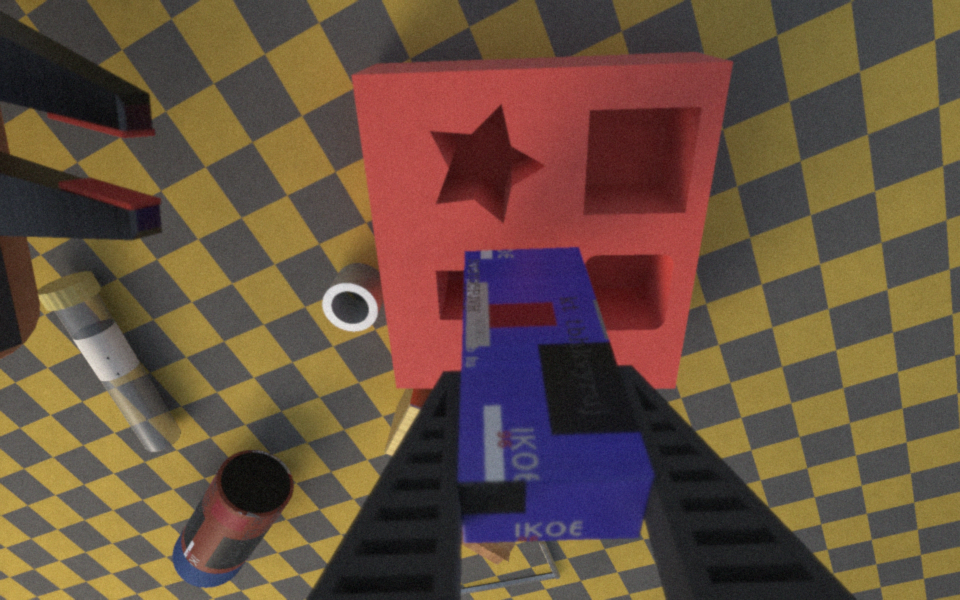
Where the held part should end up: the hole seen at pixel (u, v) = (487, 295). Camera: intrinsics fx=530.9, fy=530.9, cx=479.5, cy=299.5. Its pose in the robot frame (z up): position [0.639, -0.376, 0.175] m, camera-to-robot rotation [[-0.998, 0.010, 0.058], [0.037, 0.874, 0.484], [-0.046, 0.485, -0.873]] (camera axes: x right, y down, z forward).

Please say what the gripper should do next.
Tilt the held part's rear end 3.1° to the left and 5.9° toward the viewer, pivoting on its leading end. Move the held part 9.8 mm to the left and 14.0 mm away from the viewer. Then slide it straight in.

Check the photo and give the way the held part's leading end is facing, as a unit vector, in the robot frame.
[0.05, -0.10, -0.99]

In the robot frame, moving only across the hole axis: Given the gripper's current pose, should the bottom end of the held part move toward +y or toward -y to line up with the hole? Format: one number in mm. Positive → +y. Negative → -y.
13.7

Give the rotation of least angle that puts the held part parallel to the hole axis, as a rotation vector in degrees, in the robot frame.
[6, 3, 0]

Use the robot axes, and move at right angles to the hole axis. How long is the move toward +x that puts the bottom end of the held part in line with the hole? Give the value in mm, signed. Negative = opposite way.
10.2

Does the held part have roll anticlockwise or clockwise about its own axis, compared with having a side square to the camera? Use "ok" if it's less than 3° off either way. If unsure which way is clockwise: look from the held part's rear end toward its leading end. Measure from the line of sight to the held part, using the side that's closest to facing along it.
Clockwise

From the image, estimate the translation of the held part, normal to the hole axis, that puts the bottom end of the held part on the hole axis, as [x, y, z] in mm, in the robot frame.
[10.2, 13.7, 0.0]

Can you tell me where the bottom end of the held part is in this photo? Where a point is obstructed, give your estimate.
(521, 274)

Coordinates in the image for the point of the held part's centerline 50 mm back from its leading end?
(539, 408)

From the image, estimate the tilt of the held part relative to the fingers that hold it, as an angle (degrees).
0.0°

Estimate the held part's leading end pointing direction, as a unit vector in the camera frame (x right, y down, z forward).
[-0.01, -0.57, 0.82]

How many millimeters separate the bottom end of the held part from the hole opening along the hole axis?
13.3 mm

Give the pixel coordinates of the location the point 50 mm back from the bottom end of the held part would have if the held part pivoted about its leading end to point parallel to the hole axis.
(526, 389)

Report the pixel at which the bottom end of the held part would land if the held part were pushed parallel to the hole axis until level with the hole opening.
(520, 254)
